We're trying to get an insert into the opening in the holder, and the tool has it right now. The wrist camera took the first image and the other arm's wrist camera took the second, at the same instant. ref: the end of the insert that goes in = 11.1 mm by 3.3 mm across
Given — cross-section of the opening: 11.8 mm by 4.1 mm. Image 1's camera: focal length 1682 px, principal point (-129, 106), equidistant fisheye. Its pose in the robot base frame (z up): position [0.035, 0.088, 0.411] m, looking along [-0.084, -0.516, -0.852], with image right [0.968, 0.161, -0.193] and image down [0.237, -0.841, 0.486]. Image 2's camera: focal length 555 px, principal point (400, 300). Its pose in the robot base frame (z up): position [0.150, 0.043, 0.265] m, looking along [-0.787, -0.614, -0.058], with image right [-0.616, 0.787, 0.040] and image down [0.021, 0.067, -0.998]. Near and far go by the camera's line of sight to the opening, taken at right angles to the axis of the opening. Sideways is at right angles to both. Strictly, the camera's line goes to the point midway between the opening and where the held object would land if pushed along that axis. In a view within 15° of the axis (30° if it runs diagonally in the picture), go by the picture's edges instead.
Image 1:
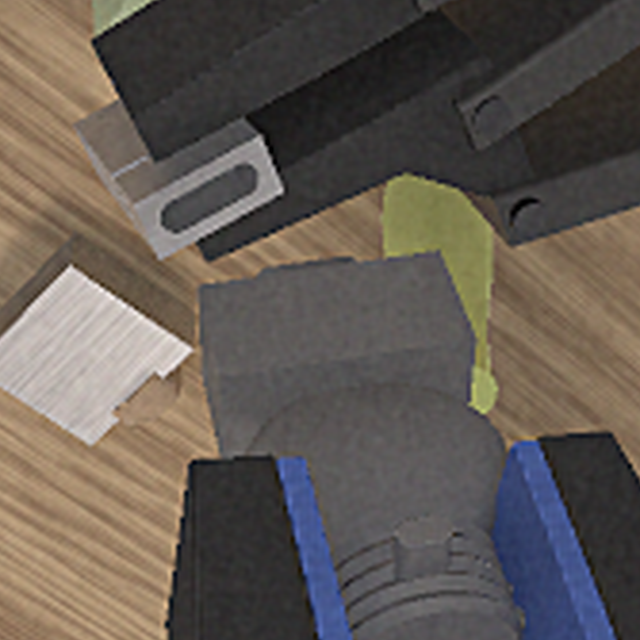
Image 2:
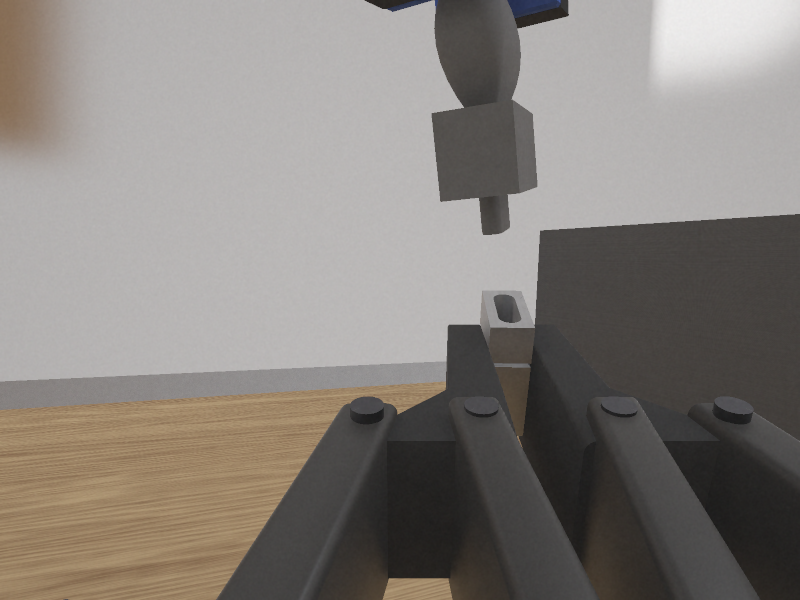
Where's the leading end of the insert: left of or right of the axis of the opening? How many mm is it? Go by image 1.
Right, 2.5 mm

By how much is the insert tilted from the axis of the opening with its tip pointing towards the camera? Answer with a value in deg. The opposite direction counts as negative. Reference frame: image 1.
4

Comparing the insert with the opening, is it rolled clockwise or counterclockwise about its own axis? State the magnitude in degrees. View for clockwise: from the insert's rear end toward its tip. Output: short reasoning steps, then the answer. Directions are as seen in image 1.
Across its tip, its midline runs from (255, 280) to (356, 265)
Matched to the opening, that would run from (258, 291) to (355, 254)
So it's rolled about 17° clockwise
So: Clockwise, 17 deg

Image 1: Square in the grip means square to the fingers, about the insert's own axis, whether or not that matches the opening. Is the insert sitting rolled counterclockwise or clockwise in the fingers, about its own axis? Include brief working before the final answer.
Across its tip, its midline runs from (255, 280) to (356, 265)
Square in the fingers, that would run from (256, 275) to (356, 271)
So it's rolled about 7° counterclockwise
So: Counterclockwise

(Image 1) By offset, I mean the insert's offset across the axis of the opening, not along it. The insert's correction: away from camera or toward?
Toward the camera.

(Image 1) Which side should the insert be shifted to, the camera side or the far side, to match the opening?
The camera side, 4.1 mm.

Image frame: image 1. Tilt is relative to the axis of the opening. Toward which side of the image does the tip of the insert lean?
Right
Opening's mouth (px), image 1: (210, 198)
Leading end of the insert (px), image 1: (306, 273)
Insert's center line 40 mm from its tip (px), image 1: (401, 580)
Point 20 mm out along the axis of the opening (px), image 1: (281, 282)
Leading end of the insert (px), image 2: (496, 231)
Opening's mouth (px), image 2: (506, 307)
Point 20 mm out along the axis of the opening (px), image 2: (516, 202)
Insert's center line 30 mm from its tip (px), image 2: (480, 39)
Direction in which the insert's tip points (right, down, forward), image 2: [0.12, 0.97, 0.20]
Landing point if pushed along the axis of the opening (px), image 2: (490, 316)
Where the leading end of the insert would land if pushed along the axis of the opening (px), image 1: (248, 207)

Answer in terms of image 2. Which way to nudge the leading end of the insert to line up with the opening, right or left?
Right

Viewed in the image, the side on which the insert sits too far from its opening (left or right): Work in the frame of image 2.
Left

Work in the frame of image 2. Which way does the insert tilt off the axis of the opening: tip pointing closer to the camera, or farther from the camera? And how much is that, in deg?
Closer, 13 deg

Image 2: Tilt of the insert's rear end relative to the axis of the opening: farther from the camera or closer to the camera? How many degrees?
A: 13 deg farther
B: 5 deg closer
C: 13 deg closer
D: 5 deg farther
A
